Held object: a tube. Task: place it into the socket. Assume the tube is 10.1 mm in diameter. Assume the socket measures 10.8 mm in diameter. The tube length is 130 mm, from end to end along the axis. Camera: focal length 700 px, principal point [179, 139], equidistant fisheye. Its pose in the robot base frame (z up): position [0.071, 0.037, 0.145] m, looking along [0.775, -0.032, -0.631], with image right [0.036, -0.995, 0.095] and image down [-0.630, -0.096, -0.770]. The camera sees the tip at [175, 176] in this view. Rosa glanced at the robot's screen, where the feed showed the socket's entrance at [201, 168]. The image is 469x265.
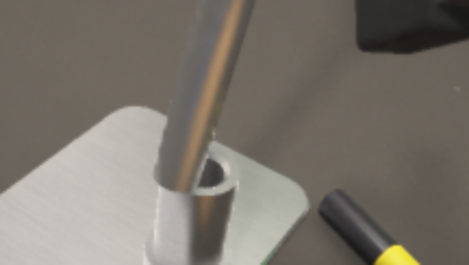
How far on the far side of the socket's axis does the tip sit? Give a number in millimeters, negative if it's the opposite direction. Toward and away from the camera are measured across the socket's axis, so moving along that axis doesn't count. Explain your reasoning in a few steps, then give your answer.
Tip at [175, 176], socket at [201, 168]
Gap along the axis ≈ 1.7 mm
Pushed straight in, it lands at [175, 182]
Its miss has a component of 18.1 px closer to the camera
Scale that way ≈ 3.07 px/mm
Offset = 18.1 / 3.07 = 5.9 mm
So: -5.9
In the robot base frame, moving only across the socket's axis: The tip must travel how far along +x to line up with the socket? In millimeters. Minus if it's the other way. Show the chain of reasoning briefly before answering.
Move right ≈ 5.1 mm, along [-0.07, -1.00, 0.00]
Move farther from the camera ≈ 5.9 mm, along [1.00, -0.07, 0.00]
x: 5.1 × -0.07 + 5.9 × 1.0 = 5.5 mm
So: +5.5
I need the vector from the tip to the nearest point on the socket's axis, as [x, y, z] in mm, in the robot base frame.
[5.5, -5.5, 0.0]
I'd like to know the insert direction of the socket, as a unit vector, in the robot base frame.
[0.00, 0.00, -1.00]
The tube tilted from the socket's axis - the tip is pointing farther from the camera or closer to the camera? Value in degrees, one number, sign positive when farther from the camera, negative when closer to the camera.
-3
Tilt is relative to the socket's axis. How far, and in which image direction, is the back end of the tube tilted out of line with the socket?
7° to the right
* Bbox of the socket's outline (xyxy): [176, 152, 225, 184]
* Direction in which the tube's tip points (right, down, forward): [-0.22, 0.78, 0.58]
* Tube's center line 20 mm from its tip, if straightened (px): [185, 101]
